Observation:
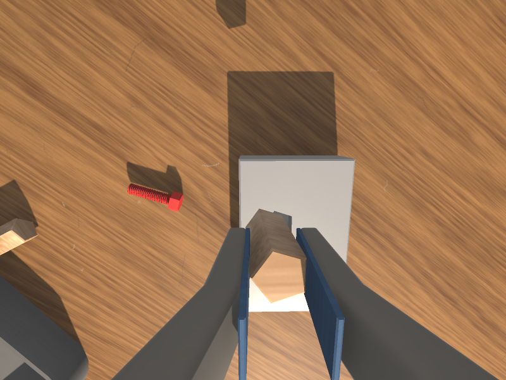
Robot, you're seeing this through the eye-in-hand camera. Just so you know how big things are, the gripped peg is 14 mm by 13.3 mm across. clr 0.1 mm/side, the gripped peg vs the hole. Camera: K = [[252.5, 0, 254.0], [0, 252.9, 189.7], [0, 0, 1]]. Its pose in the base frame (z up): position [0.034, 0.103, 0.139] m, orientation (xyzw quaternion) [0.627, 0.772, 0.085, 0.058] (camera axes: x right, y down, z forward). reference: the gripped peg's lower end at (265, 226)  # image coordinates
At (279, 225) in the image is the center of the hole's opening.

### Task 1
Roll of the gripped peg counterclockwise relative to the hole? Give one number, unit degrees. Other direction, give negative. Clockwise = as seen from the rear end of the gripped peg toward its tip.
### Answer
0
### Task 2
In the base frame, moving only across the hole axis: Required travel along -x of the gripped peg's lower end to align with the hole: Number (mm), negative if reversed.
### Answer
-7
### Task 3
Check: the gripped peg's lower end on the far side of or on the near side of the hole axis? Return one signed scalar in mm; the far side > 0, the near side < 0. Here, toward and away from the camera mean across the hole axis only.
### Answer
-11
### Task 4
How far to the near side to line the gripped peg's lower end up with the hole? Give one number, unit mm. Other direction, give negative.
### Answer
-11
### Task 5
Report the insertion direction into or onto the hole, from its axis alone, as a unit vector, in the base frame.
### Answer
[0.00, 0.00, -1.00]
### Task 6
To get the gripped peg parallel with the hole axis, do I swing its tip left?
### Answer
no
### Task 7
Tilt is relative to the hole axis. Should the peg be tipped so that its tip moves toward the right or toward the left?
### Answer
Its tip should move toward the right.
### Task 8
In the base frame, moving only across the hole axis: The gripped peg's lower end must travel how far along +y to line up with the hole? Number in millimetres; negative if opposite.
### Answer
10
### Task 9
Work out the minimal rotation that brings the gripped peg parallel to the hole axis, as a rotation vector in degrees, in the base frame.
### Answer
[2, 2, 0]
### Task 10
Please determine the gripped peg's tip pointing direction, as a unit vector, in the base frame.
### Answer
[0.03, -0.04, -1.00]
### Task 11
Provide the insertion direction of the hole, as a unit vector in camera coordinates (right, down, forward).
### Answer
[-0.02, -0.20, 0.98]
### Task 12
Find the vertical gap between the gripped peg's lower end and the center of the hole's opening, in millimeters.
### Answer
26 mm
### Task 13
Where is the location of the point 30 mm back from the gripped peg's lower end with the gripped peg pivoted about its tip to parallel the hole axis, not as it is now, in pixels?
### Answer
(271, 266)
